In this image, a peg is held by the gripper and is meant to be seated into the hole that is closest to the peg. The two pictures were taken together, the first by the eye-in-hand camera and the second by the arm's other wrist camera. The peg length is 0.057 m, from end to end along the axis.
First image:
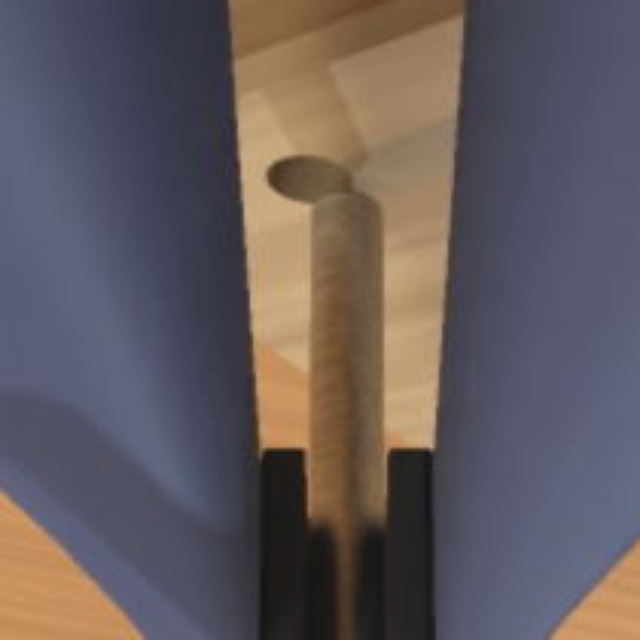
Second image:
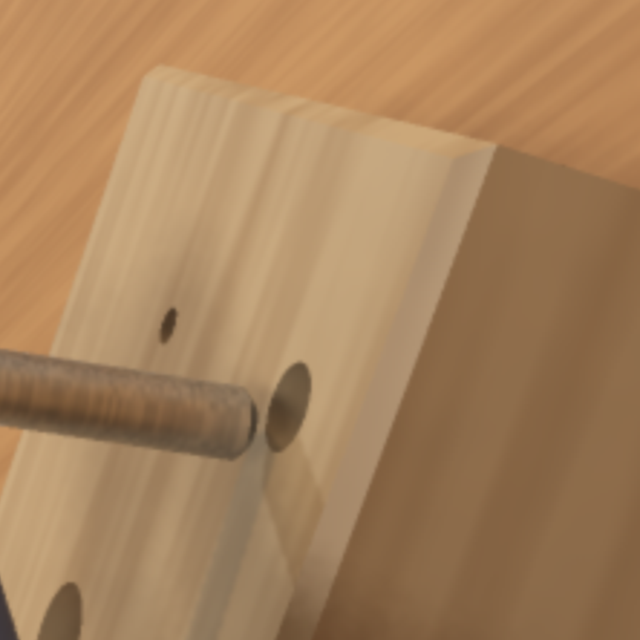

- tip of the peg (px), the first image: (347, 204)
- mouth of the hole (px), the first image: (310, 180)
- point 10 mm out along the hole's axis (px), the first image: (294, 335)
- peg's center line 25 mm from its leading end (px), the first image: (347, 590)
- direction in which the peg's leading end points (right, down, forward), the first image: [0.00, -0.94, 0.33]
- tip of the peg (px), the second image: (246, 425)
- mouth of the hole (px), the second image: (287, 407)
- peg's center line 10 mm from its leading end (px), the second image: (76, 398)
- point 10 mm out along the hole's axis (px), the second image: (121, 357)
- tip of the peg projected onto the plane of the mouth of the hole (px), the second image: (268, 431)
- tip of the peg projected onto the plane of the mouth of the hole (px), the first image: (349, 184)

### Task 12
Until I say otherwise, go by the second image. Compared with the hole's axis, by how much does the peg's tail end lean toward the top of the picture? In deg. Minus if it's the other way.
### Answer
-7

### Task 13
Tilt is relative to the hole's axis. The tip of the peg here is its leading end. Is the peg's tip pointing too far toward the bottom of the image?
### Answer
No

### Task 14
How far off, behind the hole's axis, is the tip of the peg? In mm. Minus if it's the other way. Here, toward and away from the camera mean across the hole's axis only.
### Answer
1.6

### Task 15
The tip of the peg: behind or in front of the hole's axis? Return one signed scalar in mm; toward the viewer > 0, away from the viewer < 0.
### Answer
-1.6

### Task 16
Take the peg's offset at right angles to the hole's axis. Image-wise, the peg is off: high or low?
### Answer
Low

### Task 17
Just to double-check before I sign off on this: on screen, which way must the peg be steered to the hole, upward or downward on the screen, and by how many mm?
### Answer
Upward, 1.6 mm
